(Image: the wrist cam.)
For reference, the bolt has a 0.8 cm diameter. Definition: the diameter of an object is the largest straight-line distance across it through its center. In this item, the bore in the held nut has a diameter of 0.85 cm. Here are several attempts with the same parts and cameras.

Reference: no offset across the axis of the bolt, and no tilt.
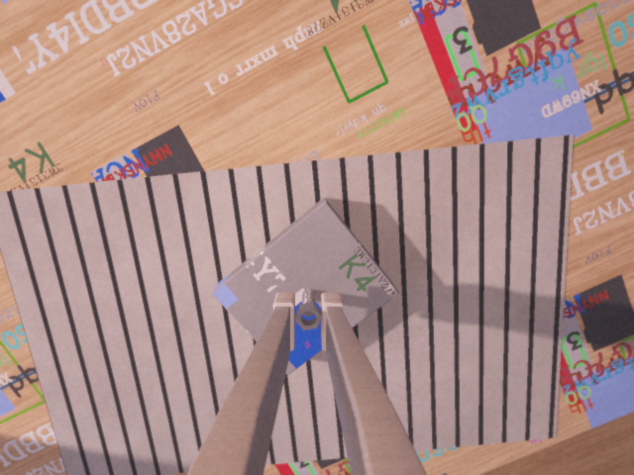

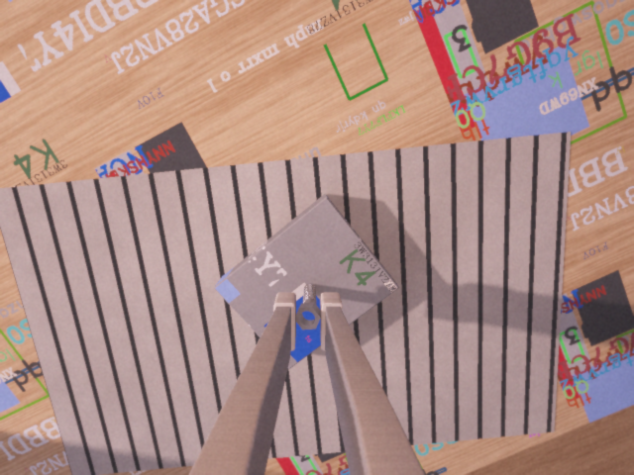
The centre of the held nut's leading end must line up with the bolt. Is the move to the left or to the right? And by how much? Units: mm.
0 mm
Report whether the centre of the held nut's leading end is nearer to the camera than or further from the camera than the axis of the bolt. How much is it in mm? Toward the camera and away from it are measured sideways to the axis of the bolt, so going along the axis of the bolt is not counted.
further, 2 mm
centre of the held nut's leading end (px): (309, 313)
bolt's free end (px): (309, 304)
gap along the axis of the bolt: 6 mm

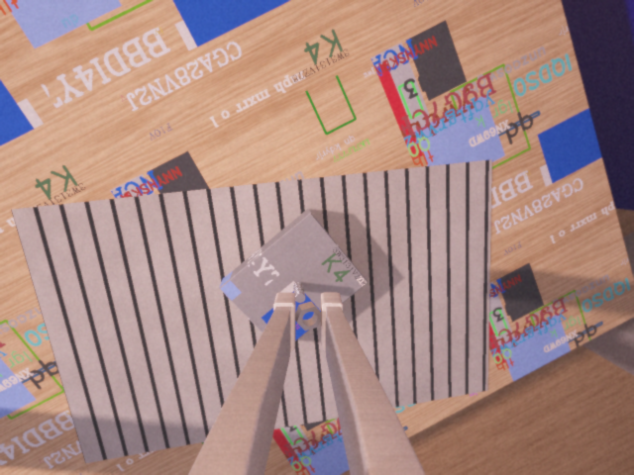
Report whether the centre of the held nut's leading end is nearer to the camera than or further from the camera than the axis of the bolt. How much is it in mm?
nearer, 15 mm
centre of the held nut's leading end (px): (306, 312)
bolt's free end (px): (300, 298)
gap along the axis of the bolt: 56 mm

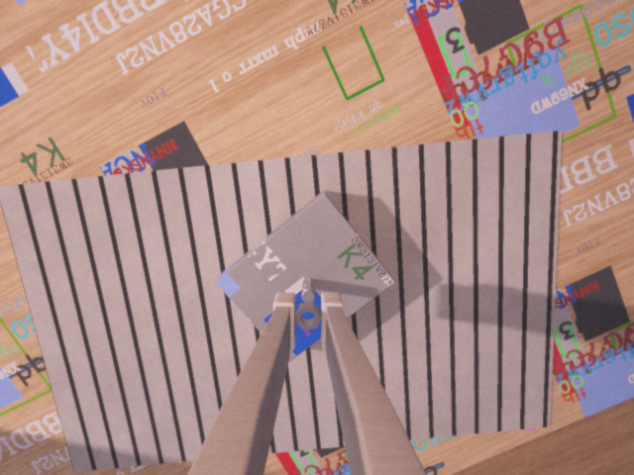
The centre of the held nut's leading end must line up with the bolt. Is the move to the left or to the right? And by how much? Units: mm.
0 mm
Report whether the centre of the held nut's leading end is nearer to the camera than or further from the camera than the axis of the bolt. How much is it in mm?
further, 5 mm
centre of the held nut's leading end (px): (308, 312)
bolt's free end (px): (308, 297)
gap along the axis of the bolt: 12 mm

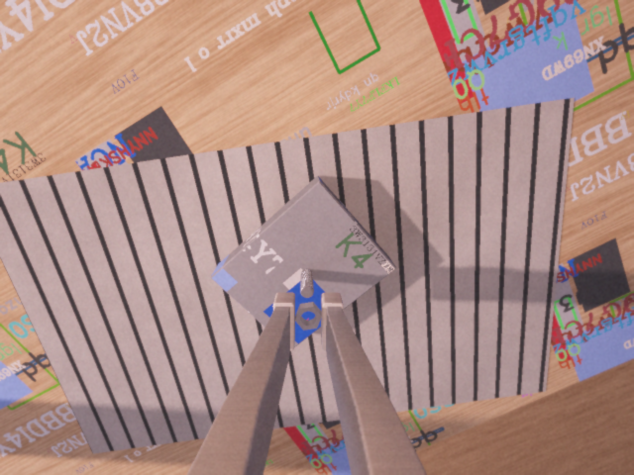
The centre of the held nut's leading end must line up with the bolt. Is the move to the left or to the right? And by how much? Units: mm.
0 mm
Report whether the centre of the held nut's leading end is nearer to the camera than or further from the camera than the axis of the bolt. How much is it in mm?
further, 9 mm
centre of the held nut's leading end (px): (308, 313)
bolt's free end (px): (307, 292)
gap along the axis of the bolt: 9 mm

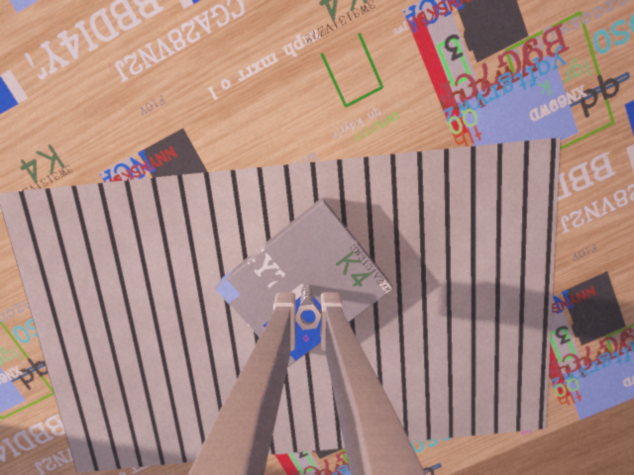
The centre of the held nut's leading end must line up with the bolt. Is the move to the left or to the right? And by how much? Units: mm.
left, 1 mm
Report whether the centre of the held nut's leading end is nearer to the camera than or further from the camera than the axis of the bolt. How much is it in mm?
0 mm
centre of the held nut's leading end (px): (309, 314)
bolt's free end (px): (306, 304)
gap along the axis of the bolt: 13 mm

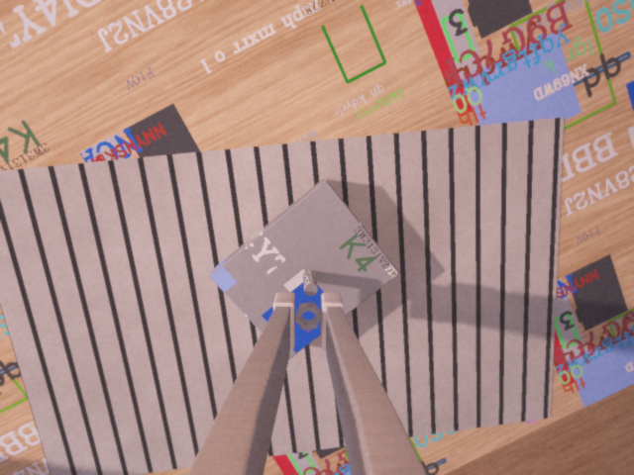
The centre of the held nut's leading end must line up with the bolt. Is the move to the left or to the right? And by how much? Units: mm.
right, 3 mm
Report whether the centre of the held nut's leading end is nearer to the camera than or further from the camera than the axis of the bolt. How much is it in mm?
further, 13 mm
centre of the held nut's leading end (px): (308, 313)
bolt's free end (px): (311, 289)
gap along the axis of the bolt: 2 mm

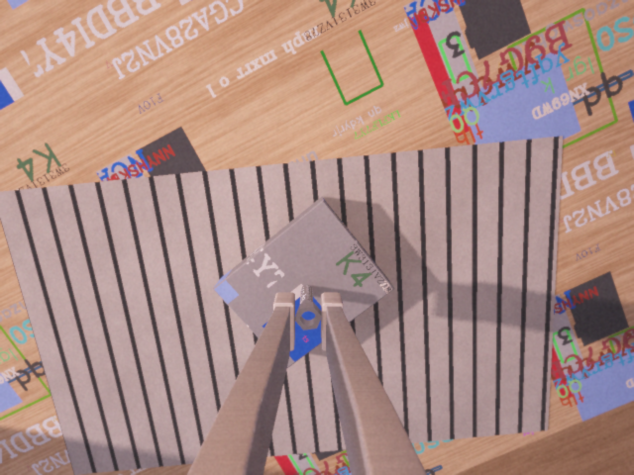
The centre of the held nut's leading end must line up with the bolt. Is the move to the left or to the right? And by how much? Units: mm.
left, 1 mm
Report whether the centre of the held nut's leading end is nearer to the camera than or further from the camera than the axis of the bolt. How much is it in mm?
0 mm
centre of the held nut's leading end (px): (308, 313)
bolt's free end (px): (306, 305)
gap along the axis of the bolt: 10 mm
